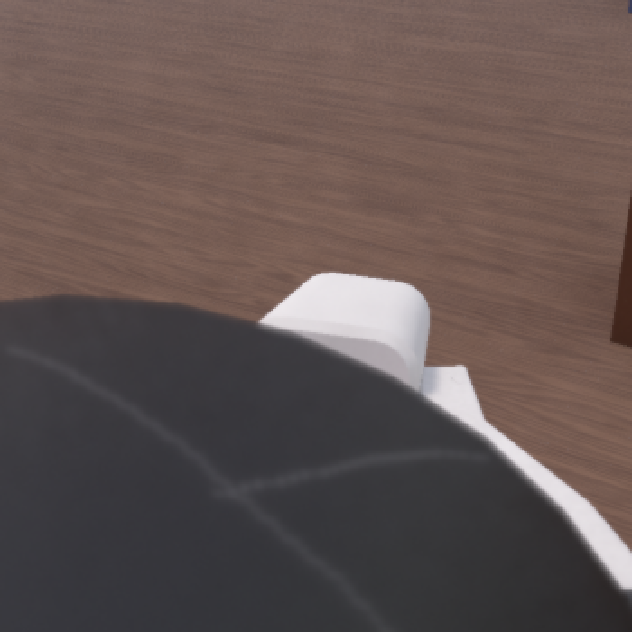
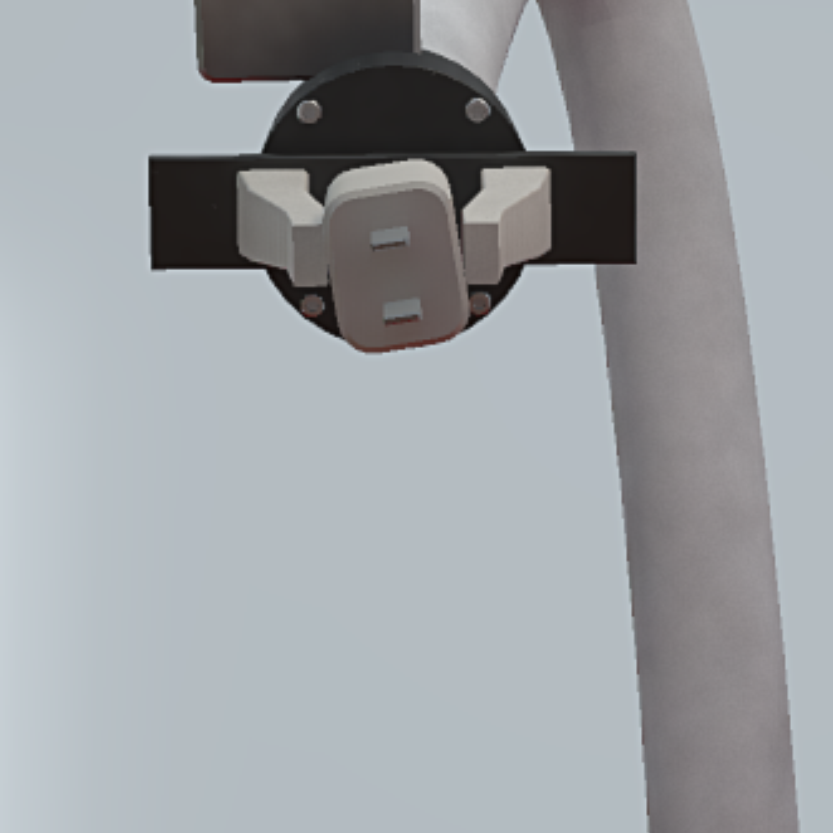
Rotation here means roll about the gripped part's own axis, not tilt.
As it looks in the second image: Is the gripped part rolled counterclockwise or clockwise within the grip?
counterclockwise
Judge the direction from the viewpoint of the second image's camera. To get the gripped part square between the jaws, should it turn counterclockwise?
no
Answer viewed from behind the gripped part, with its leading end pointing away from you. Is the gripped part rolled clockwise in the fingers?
yes
